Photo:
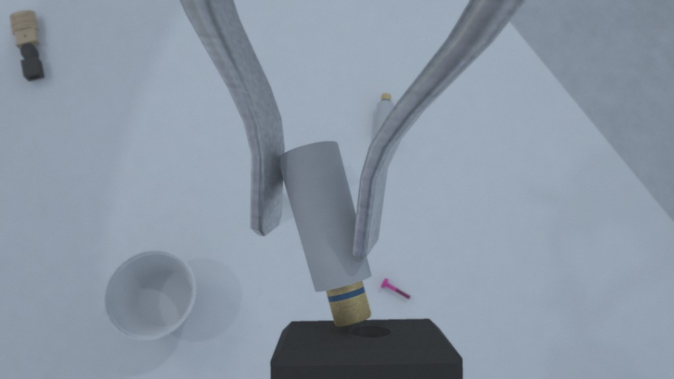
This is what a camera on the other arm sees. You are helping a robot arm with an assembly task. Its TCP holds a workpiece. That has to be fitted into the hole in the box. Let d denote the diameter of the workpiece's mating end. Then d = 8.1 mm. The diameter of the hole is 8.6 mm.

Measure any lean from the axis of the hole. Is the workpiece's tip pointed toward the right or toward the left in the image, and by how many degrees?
Toward the right, 15°
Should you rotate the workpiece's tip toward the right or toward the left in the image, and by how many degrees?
Toward the left, 15°
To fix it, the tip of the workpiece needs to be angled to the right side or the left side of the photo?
It needs to be angled to the left side.
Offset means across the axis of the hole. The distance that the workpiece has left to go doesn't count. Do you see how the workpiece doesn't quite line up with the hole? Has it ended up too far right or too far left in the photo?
It's ended up too far left.
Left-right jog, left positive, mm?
-4 mm
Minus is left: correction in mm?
4 mm
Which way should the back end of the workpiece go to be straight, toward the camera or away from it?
Toward the camera, by 6°.
